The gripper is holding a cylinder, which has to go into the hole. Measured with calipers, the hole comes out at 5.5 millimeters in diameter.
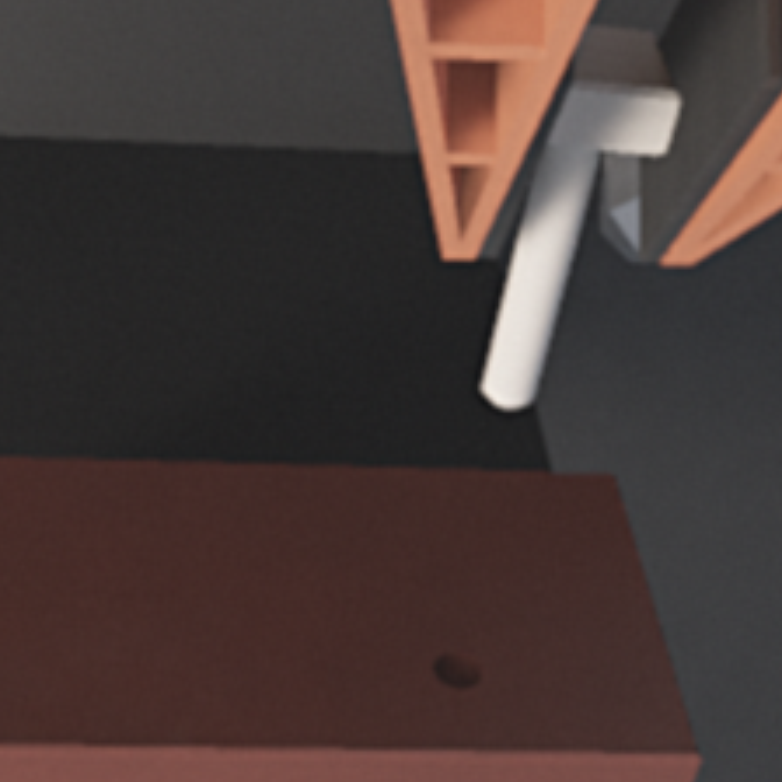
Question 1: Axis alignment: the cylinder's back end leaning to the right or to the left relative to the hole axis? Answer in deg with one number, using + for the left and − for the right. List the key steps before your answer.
Tip at x=506, y=397
30 mm back along its center line: x=585, y=91
If it were straight, that would be at x=568, y=90
The difference has a component of 16.9 px to the right
At about 12.54 px/mm, that's 16.9 / 12.54 = 1.3 mm
Its back end leans asin(1.3 / 30) = 2° that way, so its tip points to the left
Answer: -2

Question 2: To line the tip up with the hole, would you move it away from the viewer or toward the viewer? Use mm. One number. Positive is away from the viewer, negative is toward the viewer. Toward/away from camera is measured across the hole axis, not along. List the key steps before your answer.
Tip at x=506, y=397, hole at x=458, y=670
Gap along the axis ≈ 33.9 mm
Pushed straight in, it lands at x=455, y=649
Its miss has a component of 19.8 px away from the viewer
Scale that way ≈ 6.41 px/mm
Offset = 19.8 / 6.41 = 3.1 mm
Answer: -3.1
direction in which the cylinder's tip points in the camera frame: [-0.11, 0.70, 0.71]
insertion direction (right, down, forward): [-0.06, 0.70, 0.71]
